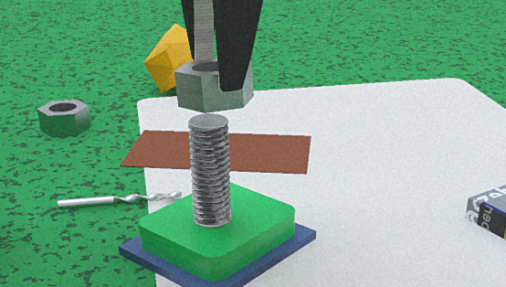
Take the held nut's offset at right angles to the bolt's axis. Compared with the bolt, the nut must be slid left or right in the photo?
Left

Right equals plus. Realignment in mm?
-4.3 mm

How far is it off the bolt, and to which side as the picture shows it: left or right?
4.3 mm to the right

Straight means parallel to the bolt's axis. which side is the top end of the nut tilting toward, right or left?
left

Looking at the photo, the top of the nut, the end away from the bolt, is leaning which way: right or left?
left

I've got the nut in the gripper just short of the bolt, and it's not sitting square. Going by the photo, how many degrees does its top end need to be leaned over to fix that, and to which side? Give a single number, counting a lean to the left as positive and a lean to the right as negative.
-3°

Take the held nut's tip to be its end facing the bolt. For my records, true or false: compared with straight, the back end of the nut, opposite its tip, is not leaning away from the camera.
False
